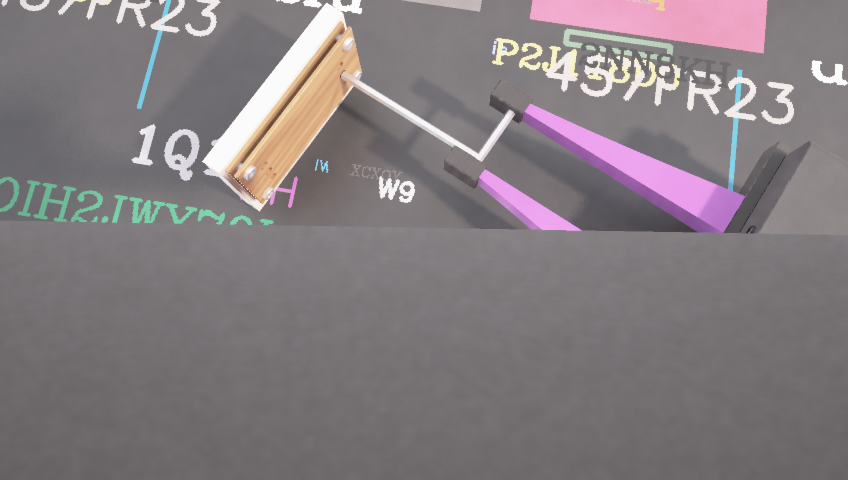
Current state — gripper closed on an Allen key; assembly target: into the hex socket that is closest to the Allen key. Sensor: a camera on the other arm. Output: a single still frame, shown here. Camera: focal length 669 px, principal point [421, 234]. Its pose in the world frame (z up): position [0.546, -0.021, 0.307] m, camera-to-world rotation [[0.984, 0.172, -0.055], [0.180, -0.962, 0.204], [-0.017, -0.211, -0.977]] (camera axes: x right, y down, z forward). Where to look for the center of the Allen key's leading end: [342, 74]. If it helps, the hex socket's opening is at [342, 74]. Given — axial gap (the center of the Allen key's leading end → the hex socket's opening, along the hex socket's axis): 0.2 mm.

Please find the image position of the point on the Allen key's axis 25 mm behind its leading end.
[385, 100]
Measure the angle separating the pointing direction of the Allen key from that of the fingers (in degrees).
3
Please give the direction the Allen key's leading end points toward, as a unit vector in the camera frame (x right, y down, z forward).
[-0.82, -0.54, 0.18]
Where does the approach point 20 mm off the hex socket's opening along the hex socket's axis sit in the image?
[377, 96]
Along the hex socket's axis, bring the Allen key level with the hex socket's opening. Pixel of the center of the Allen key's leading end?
[342, 74]
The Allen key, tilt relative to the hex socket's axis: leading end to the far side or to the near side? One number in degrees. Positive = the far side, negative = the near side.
3
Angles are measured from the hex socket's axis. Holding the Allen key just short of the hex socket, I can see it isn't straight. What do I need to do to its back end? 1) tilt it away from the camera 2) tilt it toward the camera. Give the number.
1
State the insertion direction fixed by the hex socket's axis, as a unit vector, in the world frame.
[-0.91, 0.41, 0.00]
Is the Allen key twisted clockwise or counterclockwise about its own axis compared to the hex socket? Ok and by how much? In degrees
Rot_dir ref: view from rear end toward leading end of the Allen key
Hard to tell from this view: probably between 21° clockwise and 34° counterclockwise. A closer look or another angle would help.
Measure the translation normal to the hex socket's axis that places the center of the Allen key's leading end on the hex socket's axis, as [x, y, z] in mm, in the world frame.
[0.1, 0.2, -0.2]
